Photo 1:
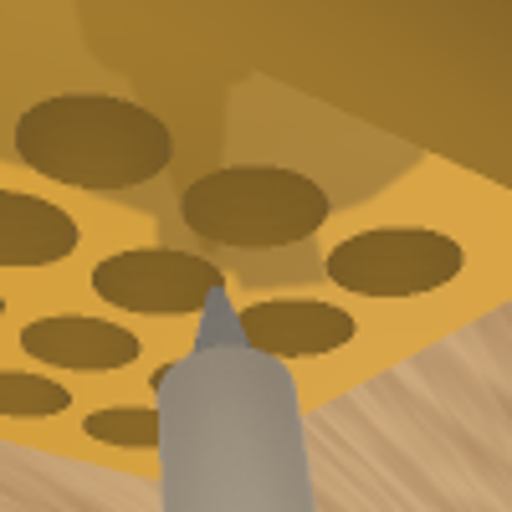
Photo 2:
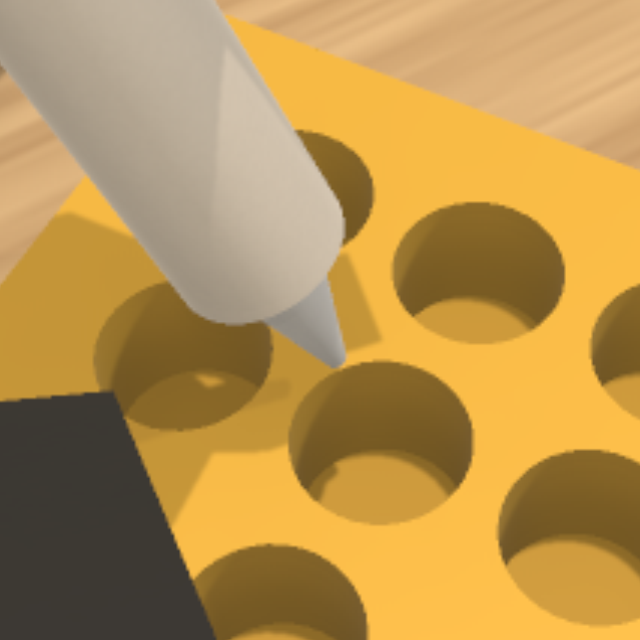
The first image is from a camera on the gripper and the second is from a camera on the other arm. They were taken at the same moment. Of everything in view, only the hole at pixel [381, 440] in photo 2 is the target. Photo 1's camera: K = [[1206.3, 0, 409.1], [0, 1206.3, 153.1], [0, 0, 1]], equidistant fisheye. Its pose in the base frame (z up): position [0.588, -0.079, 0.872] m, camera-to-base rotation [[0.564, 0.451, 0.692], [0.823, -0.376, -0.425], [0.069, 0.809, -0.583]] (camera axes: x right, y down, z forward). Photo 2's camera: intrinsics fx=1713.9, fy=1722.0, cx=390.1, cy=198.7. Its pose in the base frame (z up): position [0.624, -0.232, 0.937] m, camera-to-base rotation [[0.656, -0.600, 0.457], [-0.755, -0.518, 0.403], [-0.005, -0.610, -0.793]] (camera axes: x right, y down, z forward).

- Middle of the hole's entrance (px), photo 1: [158, 283]
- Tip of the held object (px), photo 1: [216, 292]
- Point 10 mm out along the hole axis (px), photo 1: [155, 352]
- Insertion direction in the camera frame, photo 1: [-0.07, -0.81, 0.58]
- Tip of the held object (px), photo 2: [336, 358]
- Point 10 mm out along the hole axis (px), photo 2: [380, 384]
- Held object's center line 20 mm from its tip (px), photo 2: [252, 236]
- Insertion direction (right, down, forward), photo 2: [0.00, 0.61, 0.79]
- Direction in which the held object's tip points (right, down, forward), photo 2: [0.35, 0.60, 0.72]
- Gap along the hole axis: 3.0 mm
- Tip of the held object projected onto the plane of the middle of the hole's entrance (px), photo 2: [337, 375]
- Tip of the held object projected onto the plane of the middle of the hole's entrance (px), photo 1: [216, 271]
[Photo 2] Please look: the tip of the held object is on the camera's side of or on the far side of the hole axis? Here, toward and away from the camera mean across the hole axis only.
Far side
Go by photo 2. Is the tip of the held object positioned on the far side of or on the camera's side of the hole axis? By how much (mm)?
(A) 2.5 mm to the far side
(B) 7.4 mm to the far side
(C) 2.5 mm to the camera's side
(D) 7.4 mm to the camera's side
B
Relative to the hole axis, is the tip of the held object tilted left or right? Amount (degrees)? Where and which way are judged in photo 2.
20 deg right
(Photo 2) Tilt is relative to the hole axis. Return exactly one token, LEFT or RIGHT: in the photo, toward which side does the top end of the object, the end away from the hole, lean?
LEFT
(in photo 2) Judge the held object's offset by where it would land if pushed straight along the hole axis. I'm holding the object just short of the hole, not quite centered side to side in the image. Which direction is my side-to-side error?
Leftward.
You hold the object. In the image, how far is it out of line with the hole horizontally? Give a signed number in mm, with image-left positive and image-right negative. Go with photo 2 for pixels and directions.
+3.9 mm
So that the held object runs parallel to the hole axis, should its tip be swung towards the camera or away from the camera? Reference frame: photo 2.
Away
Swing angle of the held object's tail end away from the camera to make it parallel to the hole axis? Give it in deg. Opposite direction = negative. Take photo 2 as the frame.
-3
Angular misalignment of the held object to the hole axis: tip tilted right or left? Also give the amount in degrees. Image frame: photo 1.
4 deg left
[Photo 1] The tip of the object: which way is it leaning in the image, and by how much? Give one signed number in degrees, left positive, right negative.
4°
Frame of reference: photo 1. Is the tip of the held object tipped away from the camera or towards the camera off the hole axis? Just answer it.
Away
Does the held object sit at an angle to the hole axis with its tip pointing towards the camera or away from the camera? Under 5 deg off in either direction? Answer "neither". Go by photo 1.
Away
